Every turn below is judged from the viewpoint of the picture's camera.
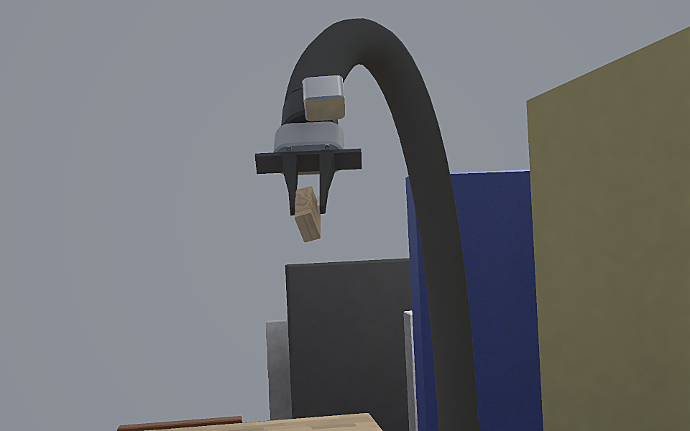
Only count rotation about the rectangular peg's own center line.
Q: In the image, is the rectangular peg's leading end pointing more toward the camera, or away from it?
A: Toward

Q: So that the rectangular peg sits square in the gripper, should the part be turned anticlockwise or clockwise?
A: Clockwise
